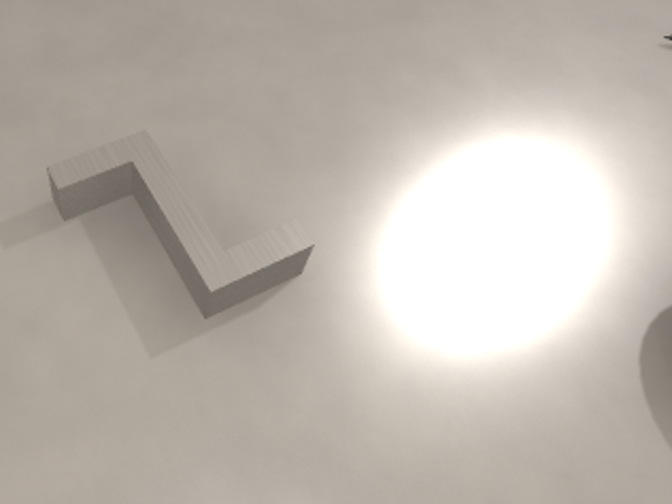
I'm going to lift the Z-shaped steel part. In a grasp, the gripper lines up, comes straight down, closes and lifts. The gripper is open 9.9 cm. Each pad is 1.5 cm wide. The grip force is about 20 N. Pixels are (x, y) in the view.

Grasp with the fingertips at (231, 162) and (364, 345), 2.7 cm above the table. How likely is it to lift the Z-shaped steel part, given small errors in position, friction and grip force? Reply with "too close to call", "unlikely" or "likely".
too close to call
